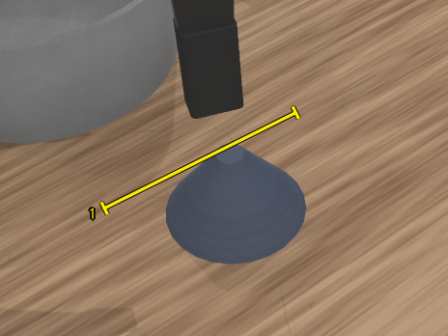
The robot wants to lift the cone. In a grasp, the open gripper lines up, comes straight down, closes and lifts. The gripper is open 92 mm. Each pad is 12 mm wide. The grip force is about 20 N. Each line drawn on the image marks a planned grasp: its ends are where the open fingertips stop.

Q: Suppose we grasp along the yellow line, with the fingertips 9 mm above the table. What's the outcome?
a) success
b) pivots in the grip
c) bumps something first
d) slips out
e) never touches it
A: d
